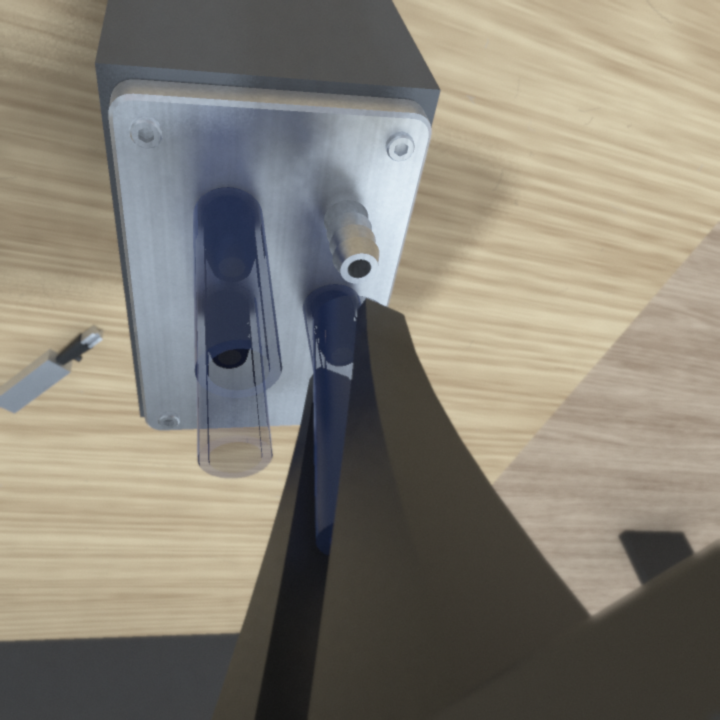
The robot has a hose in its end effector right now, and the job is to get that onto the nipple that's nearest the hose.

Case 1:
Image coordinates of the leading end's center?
[351, 322]

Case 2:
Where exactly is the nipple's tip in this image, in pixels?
[359, 268]

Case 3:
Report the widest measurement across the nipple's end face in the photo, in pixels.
38 px

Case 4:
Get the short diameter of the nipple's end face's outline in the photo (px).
29 px

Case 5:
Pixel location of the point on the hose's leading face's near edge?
[343, 294]

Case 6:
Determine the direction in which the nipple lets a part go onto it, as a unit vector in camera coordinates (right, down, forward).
[-0.17, -0.73, 0.66]

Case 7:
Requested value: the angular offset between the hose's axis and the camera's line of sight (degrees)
45°

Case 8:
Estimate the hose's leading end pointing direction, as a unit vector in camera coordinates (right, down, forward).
[-0.06, -0.75, 0.66]

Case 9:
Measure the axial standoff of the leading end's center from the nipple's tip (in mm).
13 mm

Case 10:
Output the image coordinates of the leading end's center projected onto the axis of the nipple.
[373, 320]

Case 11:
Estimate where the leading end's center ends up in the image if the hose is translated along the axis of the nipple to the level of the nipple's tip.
[339, 270]

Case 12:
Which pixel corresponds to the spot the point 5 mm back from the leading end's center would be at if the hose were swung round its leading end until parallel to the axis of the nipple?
[356, 345]

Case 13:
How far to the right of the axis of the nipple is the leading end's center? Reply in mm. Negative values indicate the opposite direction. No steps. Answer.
-3

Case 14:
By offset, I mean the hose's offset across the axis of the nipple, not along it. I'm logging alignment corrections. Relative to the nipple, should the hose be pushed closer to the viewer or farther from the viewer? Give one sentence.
It should be pushed farther from the viewer.

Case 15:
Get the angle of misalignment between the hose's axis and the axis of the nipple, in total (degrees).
7°
